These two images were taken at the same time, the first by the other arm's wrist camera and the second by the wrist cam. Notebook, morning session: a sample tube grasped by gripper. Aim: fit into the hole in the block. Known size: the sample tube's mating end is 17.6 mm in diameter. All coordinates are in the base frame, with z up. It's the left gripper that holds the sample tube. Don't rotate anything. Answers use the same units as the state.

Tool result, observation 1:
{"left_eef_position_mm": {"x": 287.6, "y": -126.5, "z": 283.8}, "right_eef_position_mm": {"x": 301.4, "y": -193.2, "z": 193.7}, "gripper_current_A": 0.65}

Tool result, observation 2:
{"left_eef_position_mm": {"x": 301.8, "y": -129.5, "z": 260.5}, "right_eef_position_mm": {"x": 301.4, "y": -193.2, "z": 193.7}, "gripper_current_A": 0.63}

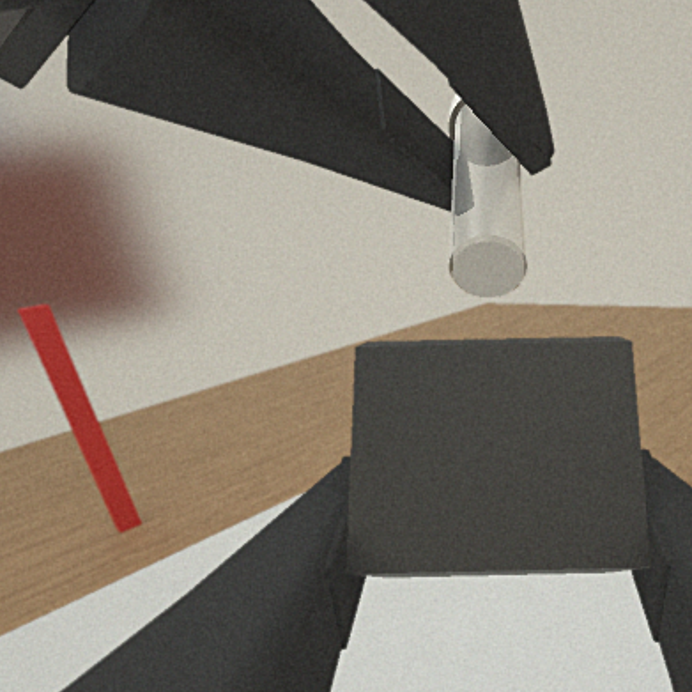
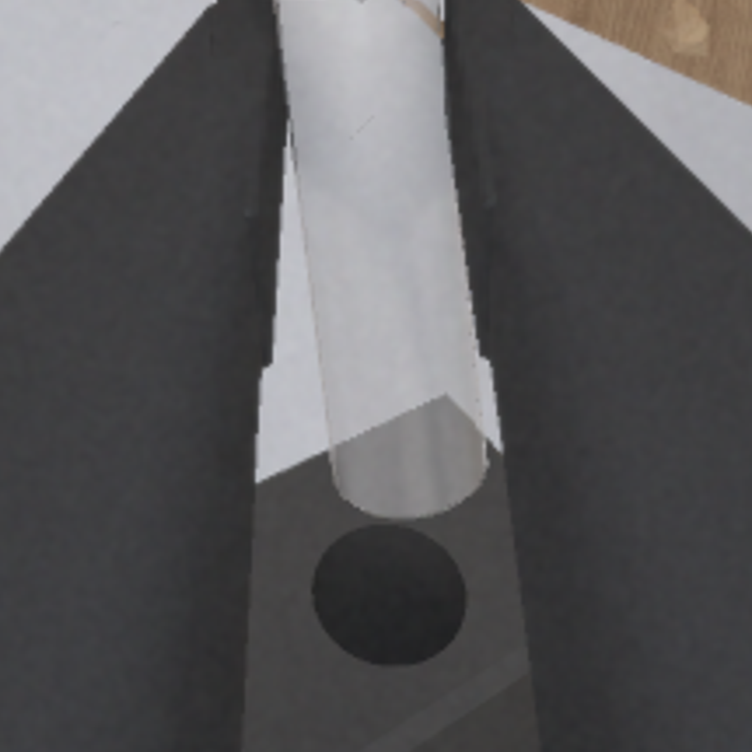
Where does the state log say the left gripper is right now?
{"x": 301.8, "y": -129.5, "z": 260.5}
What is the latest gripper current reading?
0.63 A
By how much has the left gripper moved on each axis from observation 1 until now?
{"x": 14.2, "y": -3.0, "z": -23.3}
